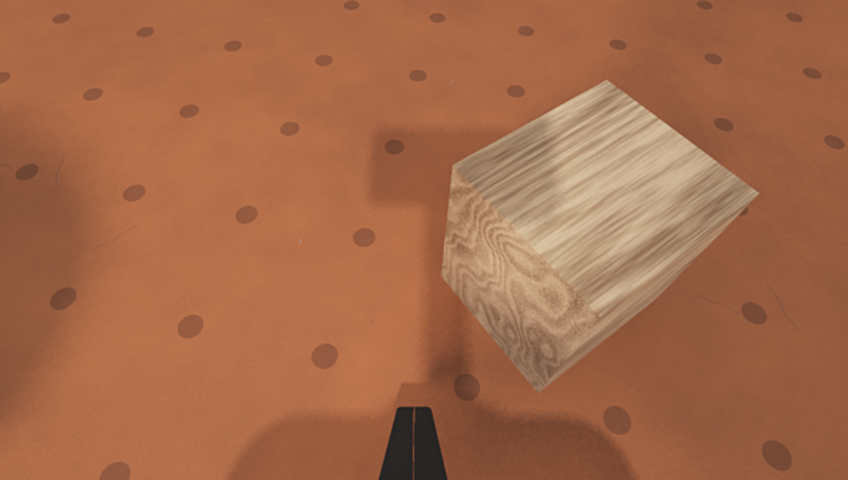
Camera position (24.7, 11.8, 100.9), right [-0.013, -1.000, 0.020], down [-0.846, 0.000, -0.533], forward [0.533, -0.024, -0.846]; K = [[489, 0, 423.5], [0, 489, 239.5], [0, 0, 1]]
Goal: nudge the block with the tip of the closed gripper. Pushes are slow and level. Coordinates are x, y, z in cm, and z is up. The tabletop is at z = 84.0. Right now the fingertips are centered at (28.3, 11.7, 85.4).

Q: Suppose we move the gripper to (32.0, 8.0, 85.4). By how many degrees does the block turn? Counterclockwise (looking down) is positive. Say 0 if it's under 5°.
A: 0

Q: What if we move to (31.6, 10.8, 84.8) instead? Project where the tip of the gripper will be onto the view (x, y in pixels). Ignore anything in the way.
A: (438, 317)
